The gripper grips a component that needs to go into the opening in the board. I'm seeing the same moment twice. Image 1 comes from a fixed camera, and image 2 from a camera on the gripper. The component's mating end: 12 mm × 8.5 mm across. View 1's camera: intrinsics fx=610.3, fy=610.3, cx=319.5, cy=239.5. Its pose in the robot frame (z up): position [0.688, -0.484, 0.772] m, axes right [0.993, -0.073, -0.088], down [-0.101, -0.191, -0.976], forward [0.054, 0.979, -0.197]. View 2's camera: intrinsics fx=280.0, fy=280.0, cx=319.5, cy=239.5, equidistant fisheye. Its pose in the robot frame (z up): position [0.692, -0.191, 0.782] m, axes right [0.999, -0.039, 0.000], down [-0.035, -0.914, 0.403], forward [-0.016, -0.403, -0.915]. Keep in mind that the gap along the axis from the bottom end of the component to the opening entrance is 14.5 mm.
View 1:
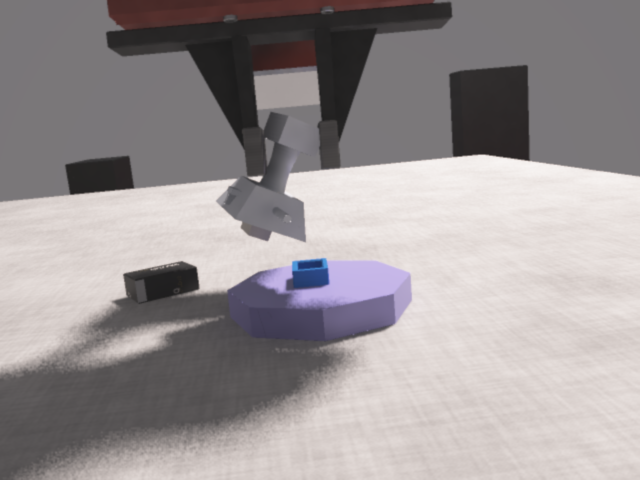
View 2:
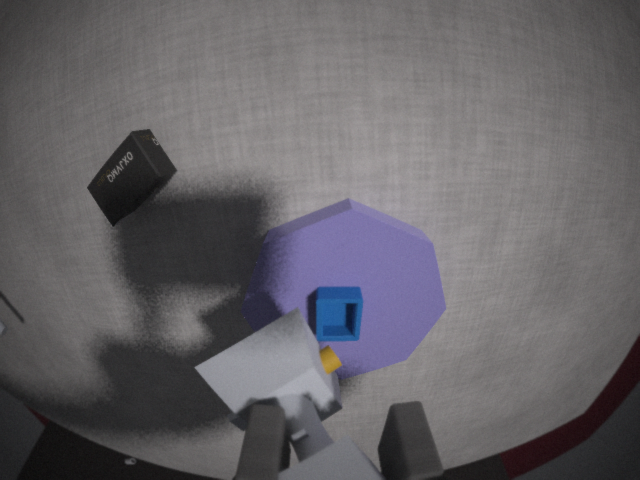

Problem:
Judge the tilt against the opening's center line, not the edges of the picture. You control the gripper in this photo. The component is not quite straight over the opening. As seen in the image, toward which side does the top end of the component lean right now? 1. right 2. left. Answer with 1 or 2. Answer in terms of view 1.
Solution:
1

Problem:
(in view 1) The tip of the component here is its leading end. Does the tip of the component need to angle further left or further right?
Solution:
Further right

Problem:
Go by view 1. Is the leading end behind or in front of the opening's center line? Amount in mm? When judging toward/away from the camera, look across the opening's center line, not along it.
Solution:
2 mm in front

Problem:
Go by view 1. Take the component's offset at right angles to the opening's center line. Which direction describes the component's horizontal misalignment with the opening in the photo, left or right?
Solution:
Left

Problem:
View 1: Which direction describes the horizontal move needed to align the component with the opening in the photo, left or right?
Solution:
Right

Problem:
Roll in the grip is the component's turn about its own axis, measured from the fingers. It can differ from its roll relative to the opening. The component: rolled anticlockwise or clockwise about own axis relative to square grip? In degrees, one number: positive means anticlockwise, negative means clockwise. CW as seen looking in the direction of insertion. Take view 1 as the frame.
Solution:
21.5

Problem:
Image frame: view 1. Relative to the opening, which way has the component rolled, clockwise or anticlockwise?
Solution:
Anticlockwise

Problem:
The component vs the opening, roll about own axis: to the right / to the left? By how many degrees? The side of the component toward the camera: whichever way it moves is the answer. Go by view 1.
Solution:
20.7° right

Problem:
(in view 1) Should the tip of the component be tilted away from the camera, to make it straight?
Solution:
Yes

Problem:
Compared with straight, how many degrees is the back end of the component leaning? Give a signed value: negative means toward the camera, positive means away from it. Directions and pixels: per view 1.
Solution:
+2.1°
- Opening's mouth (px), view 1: (309, 264)
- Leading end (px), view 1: (253, 234)
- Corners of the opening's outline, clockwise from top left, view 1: (297, 261), (321, 259), (322, 267), (297, 269)
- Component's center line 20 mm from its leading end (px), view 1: (272, 186)
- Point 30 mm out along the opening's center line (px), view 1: (302, 189)
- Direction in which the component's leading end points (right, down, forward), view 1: [-0.37, 0.92, 0.11]
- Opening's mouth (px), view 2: (338, 321)
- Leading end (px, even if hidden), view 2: (268, 361)
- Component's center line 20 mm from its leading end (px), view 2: (296, 414)
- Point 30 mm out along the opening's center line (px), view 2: (345, 402)
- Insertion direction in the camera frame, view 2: [0.00, -0.40, 0.92]
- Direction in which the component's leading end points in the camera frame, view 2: [-0.45, -0.31, 0.84]
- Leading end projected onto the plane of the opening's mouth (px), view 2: (274, 328)
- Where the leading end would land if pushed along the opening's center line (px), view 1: (257, 271)
